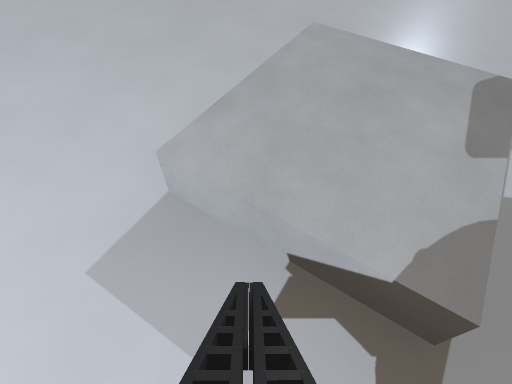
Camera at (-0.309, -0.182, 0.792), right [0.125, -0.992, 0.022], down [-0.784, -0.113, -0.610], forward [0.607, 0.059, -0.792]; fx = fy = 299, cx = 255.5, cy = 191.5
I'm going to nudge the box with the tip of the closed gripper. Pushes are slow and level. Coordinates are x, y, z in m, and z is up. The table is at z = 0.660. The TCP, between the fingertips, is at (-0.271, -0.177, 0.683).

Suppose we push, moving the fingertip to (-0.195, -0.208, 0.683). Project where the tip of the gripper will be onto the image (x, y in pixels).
(328, 153)

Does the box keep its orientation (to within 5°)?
Yes.
